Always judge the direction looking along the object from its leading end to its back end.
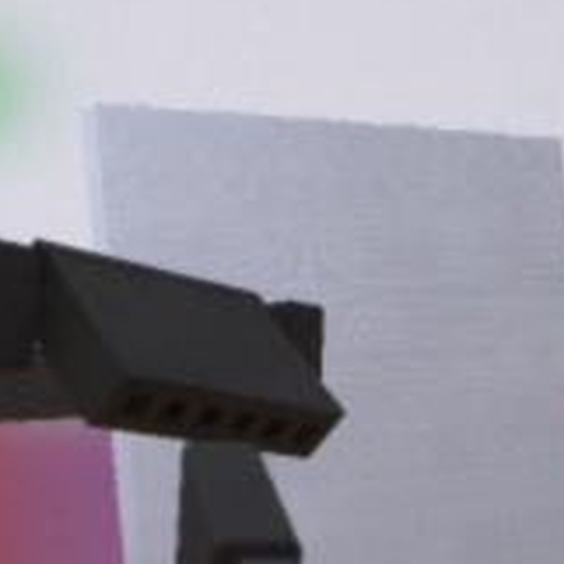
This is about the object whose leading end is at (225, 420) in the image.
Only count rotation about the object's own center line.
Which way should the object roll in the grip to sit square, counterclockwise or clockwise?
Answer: Counterclockwise
